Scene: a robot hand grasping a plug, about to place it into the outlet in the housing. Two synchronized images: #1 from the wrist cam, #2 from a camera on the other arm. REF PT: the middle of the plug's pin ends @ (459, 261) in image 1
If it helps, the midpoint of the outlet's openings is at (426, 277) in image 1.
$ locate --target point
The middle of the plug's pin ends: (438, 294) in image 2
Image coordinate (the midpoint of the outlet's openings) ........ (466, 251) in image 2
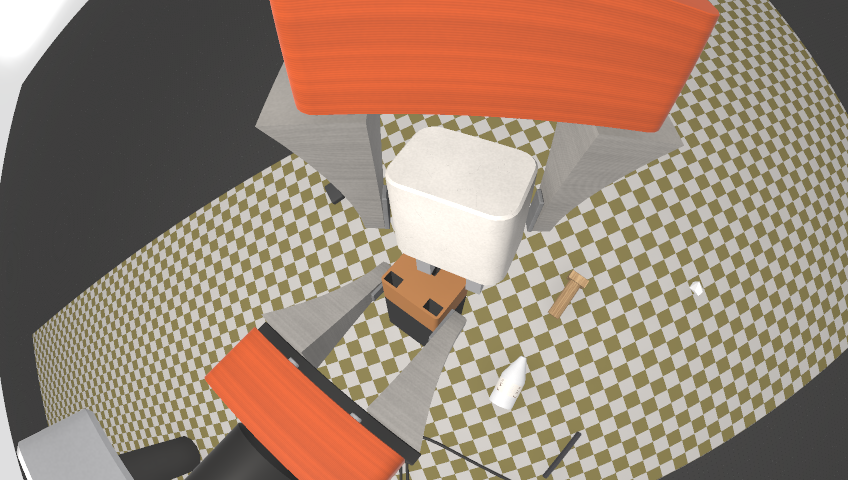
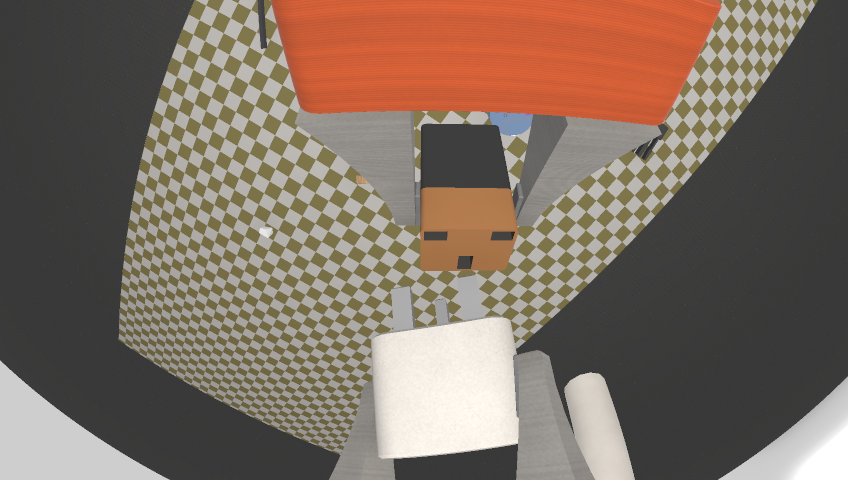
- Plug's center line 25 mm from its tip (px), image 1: (460, 224)
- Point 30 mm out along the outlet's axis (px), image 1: (427, 242)
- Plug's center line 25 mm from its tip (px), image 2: (446, 363)
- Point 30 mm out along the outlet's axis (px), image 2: (471, 333)
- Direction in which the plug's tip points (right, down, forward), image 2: [-0.09, -0.84, 0.53]
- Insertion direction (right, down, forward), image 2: [0.00, -0.83, 0.56]
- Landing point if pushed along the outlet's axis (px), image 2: (437, 266)
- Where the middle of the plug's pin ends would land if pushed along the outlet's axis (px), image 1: (457, 273)
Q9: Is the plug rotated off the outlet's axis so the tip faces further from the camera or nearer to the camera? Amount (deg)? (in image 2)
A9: 2° nearer
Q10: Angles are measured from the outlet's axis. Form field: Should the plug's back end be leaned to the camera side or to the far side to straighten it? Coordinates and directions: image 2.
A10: The back end should be leaned 2° to the camera side.
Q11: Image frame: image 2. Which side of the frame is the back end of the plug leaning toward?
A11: Right
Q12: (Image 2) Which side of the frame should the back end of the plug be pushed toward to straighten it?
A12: Left
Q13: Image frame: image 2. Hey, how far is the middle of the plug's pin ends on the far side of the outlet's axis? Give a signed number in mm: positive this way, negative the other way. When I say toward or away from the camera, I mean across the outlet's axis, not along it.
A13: 9.2
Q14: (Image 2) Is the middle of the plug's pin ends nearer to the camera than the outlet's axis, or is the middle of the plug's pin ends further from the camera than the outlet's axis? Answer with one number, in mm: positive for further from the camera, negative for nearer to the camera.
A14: 9.2
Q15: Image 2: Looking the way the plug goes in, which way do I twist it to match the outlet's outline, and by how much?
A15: Clockwise, 11°
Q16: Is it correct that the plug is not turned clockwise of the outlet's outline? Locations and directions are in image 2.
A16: Yes
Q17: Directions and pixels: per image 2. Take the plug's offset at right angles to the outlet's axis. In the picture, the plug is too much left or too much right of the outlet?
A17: Too much left
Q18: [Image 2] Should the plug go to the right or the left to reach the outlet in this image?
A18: The right
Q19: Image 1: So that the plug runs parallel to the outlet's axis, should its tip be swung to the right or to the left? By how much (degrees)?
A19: 4° left
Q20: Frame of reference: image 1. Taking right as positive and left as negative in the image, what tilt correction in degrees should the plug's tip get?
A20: -4°
